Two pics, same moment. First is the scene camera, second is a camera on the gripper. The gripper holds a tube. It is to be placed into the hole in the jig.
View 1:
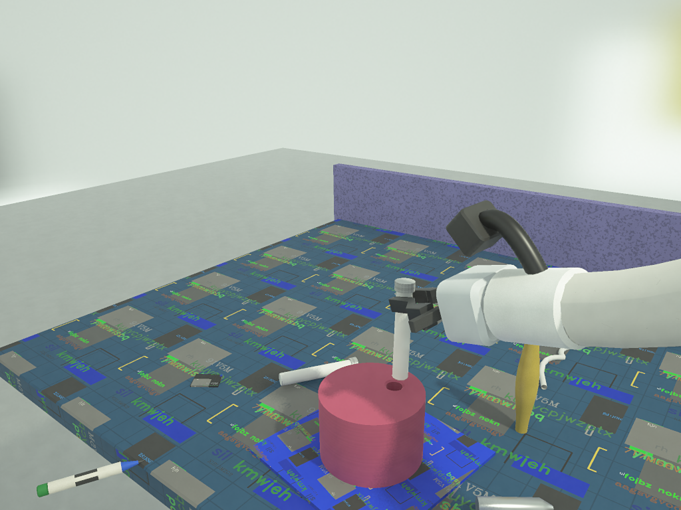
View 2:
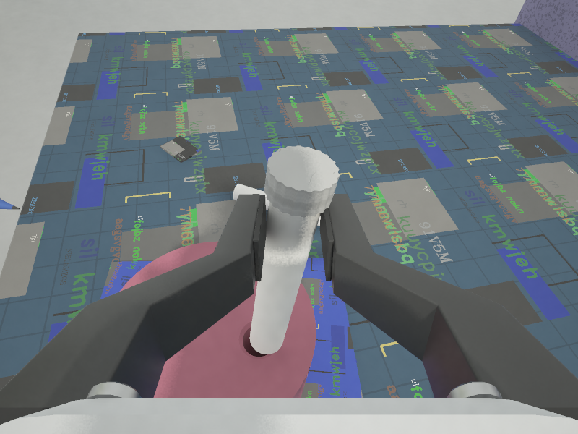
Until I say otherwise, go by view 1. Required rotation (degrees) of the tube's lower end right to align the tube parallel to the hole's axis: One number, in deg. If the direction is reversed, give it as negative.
1
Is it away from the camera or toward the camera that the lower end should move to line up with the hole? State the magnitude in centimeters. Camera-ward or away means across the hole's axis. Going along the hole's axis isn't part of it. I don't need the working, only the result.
Away, 0.06 cm
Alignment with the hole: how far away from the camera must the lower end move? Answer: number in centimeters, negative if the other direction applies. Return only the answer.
0.06
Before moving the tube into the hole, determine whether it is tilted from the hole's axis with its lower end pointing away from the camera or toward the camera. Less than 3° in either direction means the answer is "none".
Toward
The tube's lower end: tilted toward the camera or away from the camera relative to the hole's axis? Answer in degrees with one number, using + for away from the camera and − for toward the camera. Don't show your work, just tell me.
-5
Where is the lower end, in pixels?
(399, 377)
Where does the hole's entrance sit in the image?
(394, 384)
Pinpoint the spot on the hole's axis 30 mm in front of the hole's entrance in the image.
(395, 356)
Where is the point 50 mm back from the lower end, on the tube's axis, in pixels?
(402, 326)
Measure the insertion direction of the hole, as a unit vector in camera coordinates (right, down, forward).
[0.01, 0.94, 0.35]
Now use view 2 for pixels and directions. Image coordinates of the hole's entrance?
(259, 338)
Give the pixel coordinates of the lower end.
(266, 339)
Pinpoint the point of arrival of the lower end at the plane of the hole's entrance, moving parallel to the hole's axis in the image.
(266, 347)
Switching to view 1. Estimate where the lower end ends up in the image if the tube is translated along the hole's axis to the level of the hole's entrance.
(399, 385)
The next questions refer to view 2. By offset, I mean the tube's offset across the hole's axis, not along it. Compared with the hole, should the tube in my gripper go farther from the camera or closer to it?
It should go farther from the camera.
